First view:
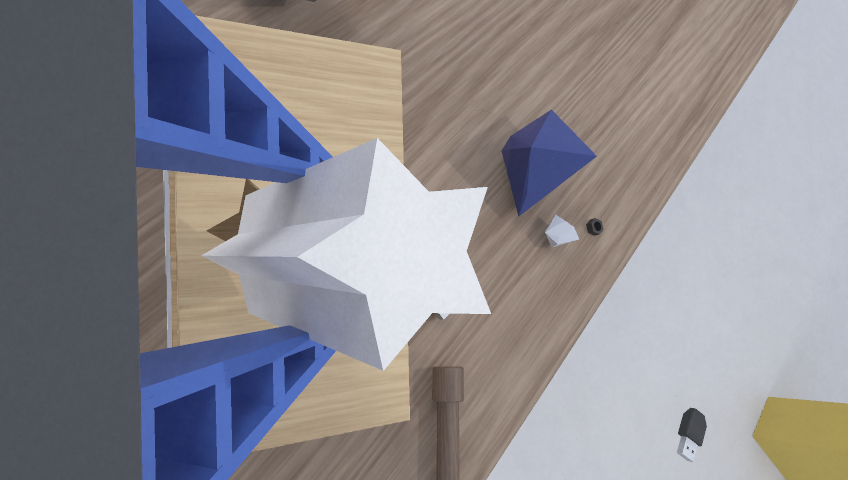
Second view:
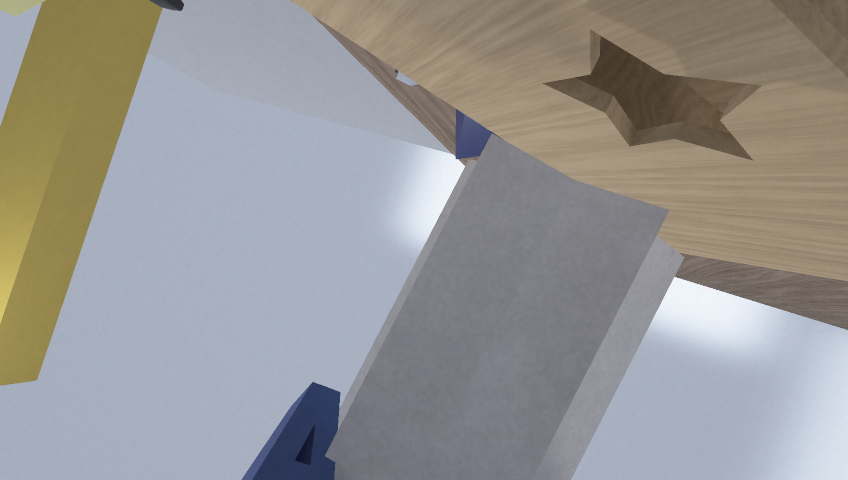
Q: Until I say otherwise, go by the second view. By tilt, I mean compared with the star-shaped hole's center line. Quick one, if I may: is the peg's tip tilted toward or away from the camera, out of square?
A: Toward

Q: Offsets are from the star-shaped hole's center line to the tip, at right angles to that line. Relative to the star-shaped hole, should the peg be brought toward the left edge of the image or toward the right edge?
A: It should be brought toward the right edge.

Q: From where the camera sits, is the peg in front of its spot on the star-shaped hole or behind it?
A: in front
